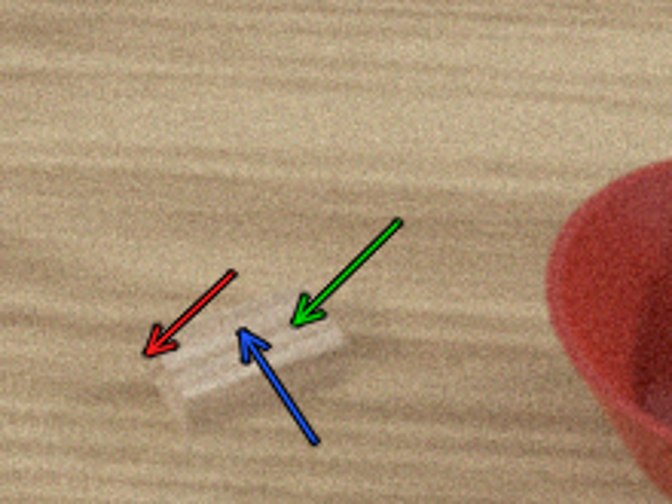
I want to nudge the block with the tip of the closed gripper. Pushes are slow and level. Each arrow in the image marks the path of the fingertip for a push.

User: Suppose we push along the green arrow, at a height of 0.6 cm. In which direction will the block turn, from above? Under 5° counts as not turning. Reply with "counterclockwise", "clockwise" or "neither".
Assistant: neither
